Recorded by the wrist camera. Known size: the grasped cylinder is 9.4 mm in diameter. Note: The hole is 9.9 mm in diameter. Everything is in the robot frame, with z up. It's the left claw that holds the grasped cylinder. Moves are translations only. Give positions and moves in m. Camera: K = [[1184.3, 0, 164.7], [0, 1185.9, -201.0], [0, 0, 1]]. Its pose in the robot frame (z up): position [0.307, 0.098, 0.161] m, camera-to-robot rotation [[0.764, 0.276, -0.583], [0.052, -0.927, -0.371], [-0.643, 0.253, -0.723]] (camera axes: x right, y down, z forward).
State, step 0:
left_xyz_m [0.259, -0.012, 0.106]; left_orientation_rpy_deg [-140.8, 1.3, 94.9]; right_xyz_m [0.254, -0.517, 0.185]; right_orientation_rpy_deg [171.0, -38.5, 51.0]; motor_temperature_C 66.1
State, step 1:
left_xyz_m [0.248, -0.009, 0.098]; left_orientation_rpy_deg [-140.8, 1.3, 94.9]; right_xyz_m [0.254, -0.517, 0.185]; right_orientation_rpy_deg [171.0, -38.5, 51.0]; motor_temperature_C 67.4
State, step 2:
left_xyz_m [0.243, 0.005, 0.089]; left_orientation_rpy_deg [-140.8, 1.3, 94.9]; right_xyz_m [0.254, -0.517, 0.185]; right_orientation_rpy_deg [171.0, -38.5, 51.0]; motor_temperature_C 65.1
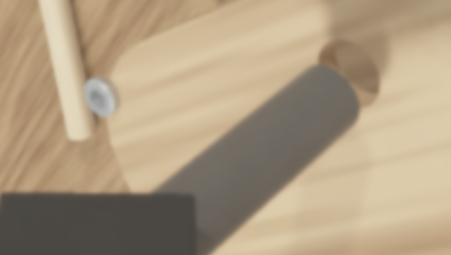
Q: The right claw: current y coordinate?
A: -0.517 m
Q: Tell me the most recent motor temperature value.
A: 65.1 C
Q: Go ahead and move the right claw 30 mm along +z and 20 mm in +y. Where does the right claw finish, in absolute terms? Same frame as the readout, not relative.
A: [0.254, -0.497, 0.215]
